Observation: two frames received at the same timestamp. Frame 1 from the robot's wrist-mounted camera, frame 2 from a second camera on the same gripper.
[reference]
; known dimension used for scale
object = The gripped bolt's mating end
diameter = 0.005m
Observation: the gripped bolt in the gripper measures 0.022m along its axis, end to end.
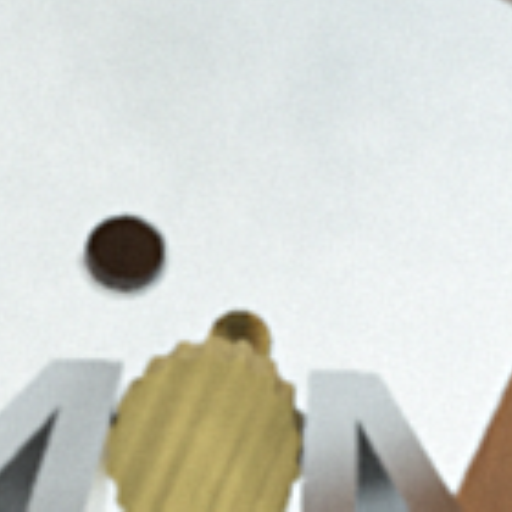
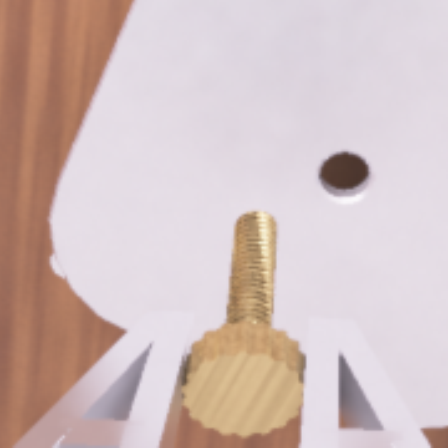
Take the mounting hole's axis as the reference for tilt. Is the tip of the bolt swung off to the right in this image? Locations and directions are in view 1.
Yes.

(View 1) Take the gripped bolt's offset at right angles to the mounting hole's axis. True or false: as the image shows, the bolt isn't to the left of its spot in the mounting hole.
True

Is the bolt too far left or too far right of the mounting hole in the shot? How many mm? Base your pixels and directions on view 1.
Right, 10.0 mm

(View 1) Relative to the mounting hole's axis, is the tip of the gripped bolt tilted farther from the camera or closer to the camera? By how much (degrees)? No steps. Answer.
farther, 11 degrees

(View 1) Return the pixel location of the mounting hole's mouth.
(123, 256)

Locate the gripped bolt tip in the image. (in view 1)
(239, 342)

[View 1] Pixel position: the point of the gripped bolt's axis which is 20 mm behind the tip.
(208, 441)

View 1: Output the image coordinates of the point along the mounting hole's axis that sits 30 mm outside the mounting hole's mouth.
(54, 479)

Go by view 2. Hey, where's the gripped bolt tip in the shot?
(256, 225)

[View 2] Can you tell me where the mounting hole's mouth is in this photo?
(344, 177)

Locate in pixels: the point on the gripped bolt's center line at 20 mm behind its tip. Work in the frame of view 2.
(245, 375)

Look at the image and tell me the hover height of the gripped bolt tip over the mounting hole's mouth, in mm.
11.6 mm

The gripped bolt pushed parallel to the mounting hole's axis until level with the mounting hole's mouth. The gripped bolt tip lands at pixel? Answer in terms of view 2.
(263, 171)

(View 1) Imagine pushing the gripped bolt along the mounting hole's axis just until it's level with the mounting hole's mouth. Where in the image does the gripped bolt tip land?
(251, 266)

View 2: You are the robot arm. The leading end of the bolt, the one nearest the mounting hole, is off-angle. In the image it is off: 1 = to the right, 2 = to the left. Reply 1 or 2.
2

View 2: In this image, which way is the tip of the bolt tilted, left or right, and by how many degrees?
Left, 2 degrees
